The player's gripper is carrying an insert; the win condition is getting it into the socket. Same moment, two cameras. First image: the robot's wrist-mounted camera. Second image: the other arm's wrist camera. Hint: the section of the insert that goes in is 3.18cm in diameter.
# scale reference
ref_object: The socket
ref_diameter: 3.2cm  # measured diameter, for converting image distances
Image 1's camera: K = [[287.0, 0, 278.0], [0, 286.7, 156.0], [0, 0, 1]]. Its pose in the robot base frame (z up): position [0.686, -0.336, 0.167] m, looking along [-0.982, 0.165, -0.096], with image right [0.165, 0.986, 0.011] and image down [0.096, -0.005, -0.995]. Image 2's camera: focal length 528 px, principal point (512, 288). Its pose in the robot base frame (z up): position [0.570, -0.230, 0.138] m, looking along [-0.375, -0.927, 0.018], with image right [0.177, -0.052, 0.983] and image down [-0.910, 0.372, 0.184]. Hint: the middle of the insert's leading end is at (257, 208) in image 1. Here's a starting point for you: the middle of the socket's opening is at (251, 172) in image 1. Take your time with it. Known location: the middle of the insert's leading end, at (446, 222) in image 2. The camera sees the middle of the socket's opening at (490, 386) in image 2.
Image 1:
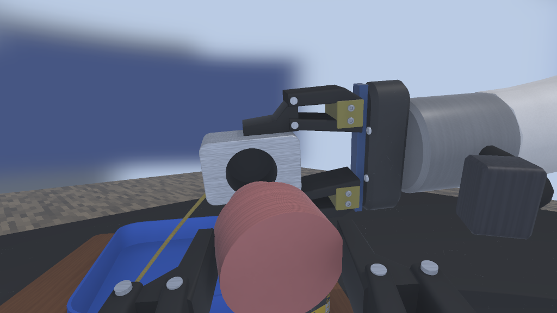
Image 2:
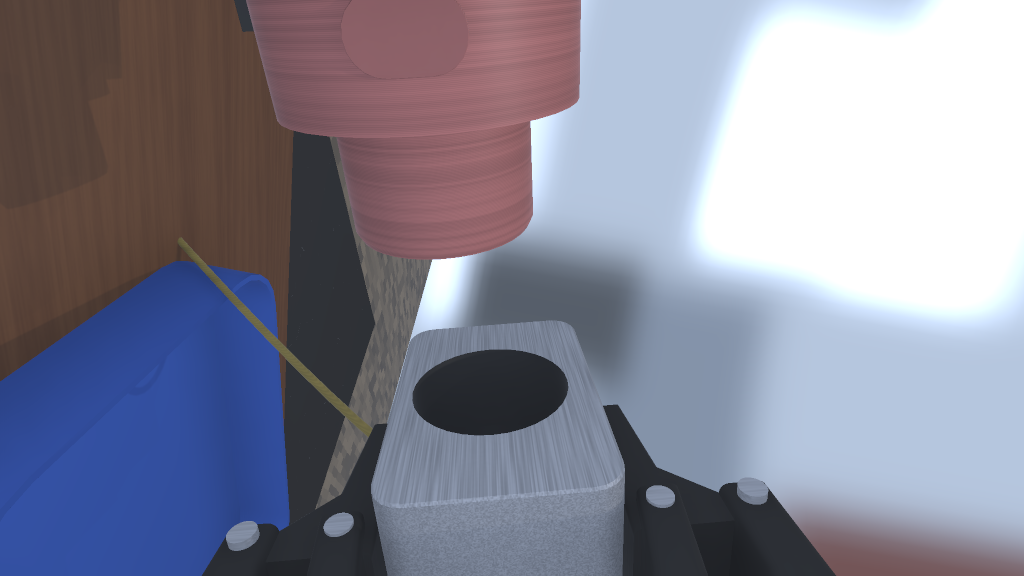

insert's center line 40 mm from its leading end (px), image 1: (280, 257)
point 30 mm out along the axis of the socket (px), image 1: (255, 194)
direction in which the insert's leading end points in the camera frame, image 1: [-0.29, -0.31, 0.91]
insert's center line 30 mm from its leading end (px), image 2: (425, 41)
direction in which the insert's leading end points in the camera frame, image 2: [0.05, 0.87, 0.49]
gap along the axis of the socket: 35.1 mm
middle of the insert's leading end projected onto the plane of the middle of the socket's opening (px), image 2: (464, 387)
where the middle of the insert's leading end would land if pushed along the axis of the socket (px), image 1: (252, 180)
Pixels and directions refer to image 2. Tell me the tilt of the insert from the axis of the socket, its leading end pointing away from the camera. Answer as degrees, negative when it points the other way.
8
